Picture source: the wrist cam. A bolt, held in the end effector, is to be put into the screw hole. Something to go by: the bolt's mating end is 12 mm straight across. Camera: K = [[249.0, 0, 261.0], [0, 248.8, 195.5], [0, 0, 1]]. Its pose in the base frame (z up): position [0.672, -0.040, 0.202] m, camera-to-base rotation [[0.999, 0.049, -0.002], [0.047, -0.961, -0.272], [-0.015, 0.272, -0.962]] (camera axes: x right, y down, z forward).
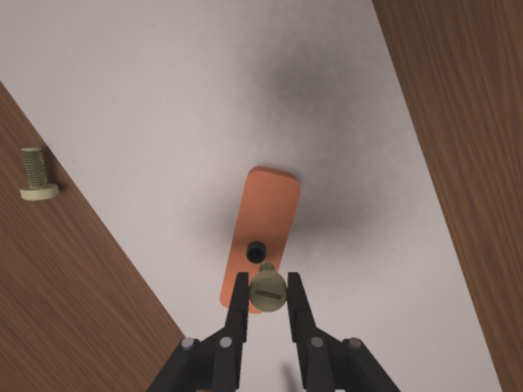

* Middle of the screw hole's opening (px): (256, 255)
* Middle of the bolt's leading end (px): (266, 269)
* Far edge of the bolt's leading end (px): (266, 277)
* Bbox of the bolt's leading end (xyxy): [259, 261, 274, 276]
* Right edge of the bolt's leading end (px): (274, 269)
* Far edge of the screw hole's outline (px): (255, 262)
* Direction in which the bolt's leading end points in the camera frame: [0.00, -0.08, 1.00]
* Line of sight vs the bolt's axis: 21 degrees
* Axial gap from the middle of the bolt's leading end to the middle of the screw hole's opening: 9.7 mm
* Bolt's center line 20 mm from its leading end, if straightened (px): (267, 286)
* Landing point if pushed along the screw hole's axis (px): (266, 262)

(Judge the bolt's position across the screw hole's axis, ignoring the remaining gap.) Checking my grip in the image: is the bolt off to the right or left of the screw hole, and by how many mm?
Right, 8.3 mm

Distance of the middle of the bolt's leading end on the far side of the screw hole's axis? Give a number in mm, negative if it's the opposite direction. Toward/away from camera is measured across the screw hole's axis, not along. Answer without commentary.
5.7

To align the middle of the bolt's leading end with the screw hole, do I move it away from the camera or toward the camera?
Toward

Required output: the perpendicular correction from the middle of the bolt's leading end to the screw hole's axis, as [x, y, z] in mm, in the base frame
[-8.4, 5.5, 0.0]

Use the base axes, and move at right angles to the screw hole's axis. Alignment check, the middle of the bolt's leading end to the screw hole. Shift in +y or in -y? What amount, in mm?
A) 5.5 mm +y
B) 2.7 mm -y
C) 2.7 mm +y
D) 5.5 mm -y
A

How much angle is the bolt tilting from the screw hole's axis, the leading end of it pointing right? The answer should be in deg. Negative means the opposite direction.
-1

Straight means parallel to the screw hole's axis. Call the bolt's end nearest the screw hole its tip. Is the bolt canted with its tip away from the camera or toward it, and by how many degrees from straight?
Tip away from the camera, 11°

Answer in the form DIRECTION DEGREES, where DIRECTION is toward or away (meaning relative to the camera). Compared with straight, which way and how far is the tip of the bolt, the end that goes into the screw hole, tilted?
away 11

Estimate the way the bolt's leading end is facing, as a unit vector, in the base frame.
[-0.01, -0.19, -0.98]

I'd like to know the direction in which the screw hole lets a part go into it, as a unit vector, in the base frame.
[0.00, 0.00, -1.00]
